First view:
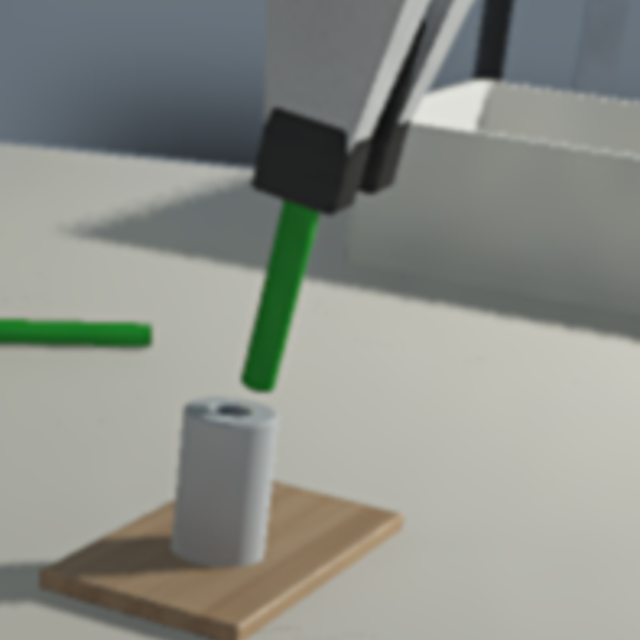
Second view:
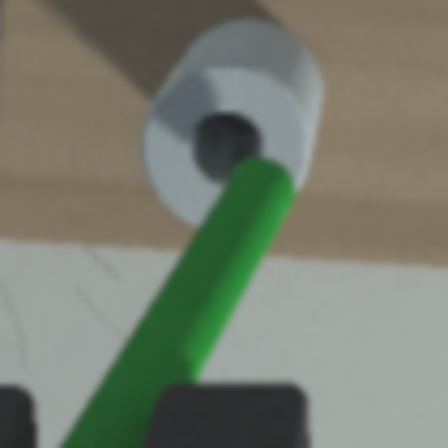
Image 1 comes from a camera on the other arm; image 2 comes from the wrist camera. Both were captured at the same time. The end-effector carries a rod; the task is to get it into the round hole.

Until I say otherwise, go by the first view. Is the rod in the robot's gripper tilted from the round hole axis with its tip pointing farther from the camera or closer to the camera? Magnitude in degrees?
14.8° farther
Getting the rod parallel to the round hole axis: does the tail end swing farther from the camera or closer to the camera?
Farther
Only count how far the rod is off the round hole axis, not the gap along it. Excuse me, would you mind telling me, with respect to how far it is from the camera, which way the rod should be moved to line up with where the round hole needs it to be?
Nearer the camera
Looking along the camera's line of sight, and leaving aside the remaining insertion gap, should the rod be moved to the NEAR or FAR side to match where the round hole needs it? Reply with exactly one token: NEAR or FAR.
NEAR
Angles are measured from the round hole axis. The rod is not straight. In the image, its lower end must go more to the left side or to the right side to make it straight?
right
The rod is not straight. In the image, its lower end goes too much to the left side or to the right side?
left
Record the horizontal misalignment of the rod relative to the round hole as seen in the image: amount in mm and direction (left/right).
3.5 mm right
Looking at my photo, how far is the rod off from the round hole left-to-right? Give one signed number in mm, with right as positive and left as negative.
+3.5 mm
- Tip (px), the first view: [257, 383]
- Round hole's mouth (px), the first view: [231, 410]
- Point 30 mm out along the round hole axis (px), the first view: [251, 200]
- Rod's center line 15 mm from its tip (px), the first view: [280, 292]
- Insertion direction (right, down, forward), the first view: [-0.10, 0.90, 0.42]
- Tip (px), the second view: [263, 187]
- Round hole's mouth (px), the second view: [225, 146]
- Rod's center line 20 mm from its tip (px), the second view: [184, 321]
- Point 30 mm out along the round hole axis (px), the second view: [177, 258]
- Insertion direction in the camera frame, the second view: [-0.02, -0.06, 1.00]
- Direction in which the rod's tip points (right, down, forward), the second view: [0.17, -0.26, 0.95]
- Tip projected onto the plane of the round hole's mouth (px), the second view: [266, 175]
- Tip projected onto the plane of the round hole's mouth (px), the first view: [255, 408]
